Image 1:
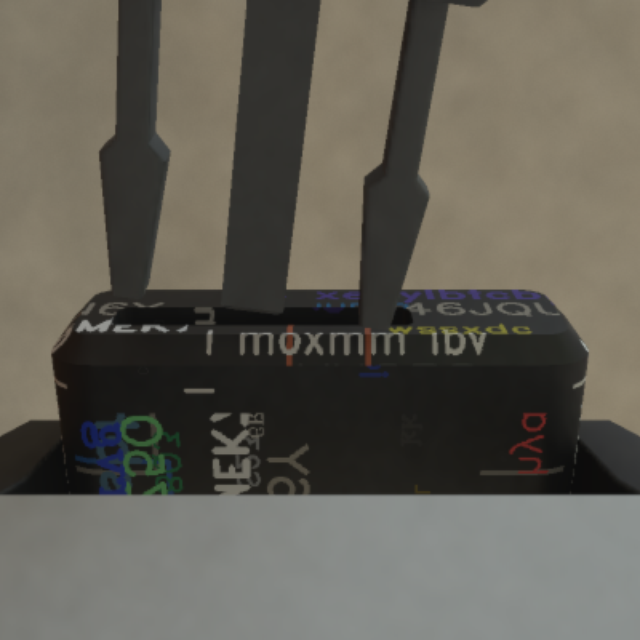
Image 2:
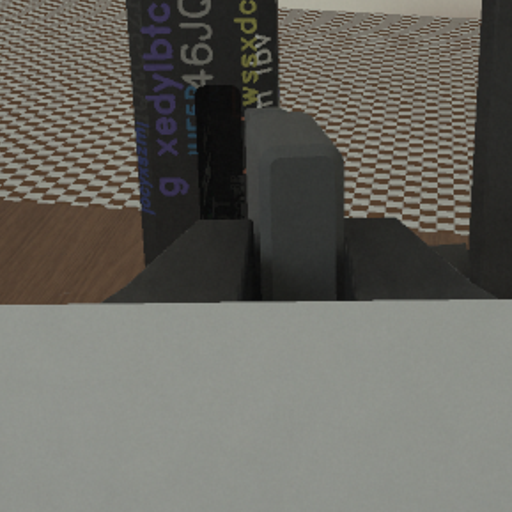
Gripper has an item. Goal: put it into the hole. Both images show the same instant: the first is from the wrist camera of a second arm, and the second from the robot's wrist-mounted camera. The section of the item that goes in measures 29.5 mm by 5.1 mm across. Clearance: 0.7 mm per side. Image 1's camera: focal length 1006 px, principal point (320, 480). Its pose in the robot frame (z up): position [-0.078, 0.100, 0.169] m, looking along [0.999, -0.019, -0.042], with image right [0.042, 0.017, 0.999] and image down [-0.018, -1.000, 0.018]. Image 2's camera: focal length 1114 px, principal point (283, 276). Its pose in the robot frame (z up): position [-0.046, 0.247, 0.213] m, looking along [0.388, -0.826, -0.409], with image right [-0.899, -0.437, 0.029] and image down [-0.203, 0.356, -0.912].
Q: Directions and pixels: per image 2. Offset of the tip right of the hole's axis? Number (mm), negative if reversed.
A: 6.4
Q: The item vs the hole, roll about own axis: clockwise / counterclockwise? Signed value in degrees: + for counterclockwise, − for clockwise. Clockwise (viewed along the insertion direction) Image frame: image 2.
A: 0.0
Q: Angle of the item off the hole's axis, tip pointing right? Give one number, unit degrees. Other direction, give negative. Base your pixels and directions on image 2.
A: -4.3
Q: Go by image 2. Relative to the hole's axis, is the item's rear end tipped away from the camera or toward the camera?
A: Toward
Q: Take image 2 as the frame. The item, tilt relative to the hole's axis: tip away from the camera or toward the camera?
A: Away
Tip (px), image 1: (253, 303)
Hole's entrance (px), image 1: (263, 316)
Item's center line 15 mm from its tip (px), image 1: (269, 145)
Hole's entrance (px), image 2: (221, 191)
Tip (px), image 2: (265, 202)
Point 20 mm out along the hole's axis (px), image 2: (213, 244)
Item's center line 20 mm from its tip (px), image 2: (277, 237)
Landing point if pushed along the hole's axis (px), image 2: (265, 194)
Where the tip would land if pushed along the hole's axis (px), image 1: (254, 336)
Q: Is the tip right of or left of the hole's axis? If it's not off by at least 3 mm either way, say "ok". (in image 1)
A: ok
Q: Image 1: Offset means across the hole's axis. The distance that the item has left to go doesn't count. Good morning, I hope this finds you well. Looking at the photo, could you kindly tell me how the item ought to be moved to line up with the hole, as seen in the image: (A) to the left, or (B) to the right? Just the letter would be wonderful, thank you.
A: B
